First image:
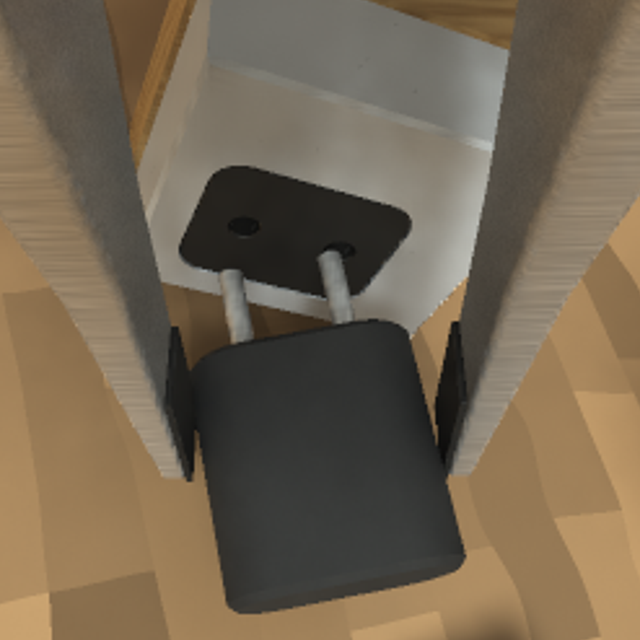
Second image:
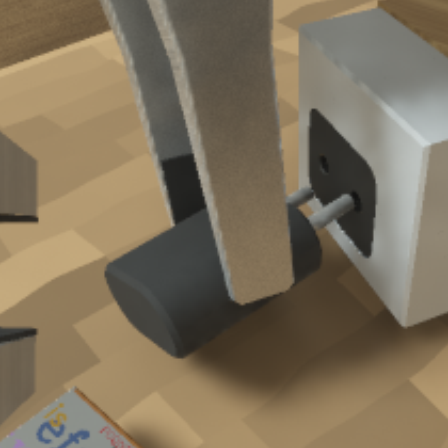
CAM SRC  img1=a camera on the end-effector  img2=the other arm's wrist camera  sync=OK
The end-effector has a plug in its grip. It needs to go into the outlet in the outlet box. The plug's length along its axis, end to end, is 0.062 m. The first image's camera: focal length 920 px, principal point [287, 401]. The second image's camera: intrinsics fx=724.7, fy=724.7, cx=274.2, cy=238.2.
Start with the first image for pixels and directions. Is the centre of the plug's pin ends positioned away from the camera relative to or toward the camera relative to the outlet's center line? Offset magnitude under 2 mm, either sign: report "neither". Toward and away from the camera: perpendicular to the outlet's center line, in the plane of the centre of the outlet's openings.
away
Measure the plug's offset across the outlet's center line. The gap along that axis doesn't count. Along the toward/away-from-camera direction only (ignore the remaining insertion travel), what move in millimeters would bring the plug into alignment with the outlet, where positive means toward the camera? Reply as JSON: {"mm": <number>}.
{"mm": 3.9}
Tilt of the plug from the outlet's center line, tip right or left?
left
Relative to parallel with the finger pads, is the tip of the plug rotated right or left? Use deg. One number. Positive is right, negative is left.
-10.8
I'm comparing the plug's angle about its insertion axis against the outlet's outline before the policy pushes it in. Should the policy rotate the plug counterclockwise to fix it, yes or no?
No.
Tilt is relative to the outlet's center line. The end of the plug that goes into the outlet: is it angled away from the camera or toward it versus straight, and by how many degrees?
Toward the camera, 9.4°
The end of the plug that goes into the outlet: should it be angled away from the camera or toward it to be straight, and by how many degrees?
Away from the camera, 9.4°
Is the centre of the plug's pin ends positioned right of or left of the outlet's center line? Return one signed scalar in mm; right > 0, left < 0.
-2.5
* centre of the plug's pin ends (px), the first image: [279, 263]
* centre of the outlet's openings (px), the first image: [292, 240]
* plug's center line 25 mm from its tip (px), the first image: [305, 385]
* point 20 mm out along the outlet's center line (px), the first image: [291, 330]
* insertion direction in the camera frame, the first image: [0.01, -0.87, 0.48]
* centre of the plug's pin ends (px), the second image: [329, 195]
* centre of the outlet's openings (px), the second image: [339, 182]
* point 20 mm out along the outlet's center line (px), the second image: [272, 202]
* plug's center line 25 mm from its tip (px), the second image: [258, 239]
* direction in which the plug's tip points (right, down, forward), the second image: [0.78, -0.48, 0.40]
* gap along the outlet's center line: 2.4 mm
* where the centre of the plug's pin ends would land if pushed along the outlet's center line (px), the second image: [337, 193]
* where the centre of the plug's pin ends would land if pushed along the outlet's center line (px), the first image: [279, 253]
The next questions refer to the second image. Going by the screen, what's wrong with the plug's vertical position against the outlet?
It's low
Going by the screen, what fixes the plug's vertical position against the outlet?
Bring it higher
